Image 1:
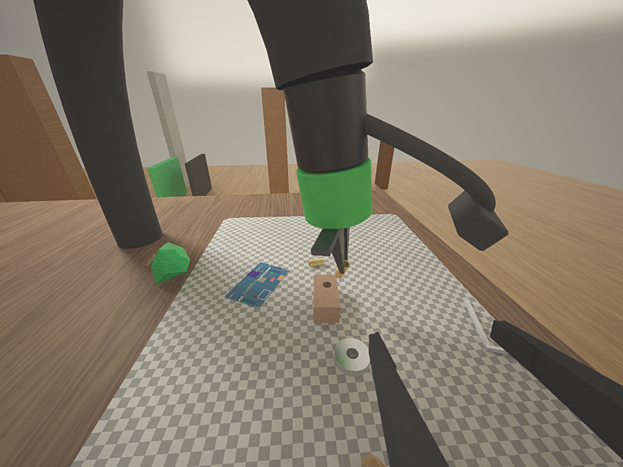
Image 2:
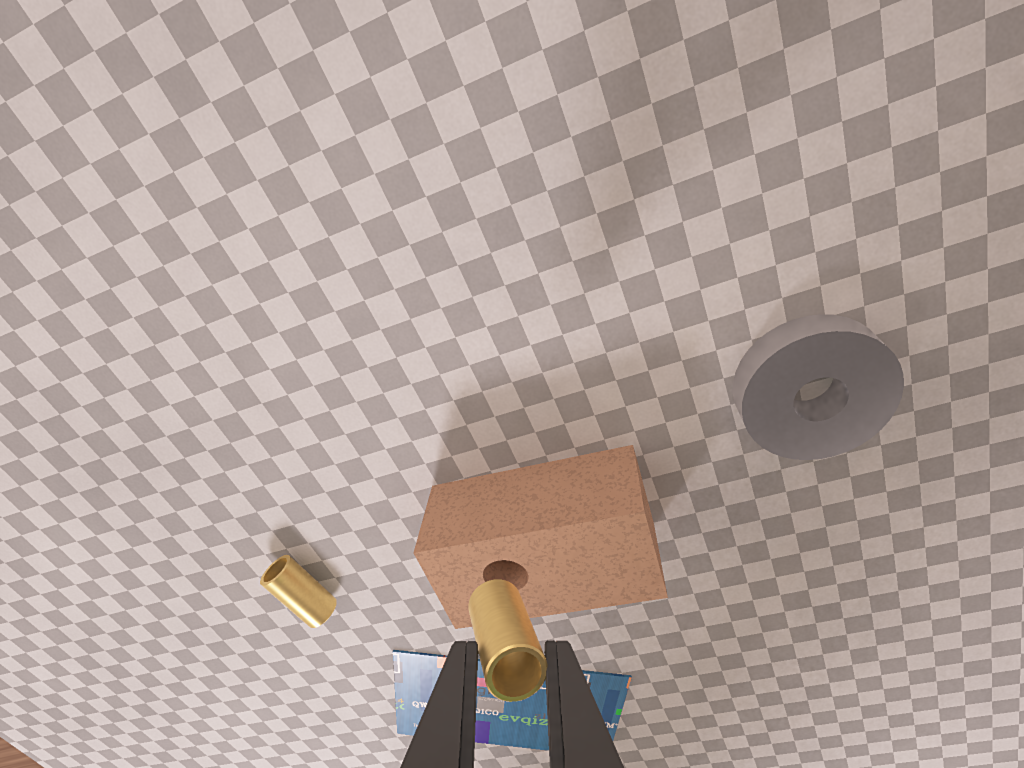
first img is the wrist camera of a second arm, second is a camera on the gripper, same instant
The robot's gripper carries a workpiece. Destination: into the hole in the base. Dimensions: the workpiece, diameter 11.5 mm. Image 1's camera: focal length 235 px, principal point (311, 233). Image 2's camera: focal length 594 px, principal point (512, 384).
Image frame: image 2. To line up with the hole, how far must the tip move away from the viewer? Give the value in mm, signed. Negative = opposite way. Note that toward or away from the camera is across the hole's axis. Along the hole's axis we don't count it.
14.2

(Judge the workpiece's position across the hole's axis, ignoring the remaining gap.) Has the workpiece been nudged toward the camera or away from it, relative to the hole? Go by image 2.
Toward it
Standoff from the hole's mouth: 20.0 mm

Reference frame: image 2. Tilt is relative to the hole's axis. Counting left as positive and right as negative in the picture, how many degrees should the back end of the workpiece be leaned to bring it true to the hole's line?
13°

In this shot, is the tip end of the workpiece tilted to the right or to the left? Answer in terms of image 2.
It's tilted to the left.
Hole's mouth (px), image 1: (327, 284)
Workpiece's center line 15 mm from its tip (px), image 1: (343, 267)
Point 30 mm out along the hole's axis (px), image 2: (494, 687)
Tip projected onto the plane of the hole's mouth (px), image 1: (338, 286)
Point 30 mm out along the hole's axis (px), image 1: (327, 265)
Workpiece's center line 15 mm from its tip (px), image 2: (508, 646)
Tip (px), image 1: (339, 274)
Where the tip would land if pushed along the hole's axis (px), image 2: (502, 535)
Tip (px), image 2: (495, 604)
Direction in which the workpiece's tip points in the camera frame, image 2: [-0.20, -0.19, 0.96]
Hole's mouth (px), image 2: (505, 576)

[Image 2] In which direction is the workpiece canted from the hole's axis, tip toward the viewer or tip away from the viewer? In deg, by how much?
22° away

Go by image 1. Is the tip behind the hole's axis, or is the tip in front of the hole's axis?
In front

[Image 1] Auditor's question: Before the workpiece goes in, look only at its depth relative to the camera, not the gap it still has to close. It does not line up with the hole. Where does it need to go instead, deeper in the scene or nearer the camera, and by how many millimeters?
Deeper in the scene, 2.3 mm

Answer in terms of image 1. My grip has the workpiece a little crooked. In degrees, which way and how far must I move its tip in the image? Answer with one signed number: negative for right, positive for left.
-16°

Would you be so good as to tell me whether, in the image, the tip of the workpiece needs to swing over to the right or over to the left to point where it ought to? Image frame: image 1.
It needs to swing 16° over to the right.
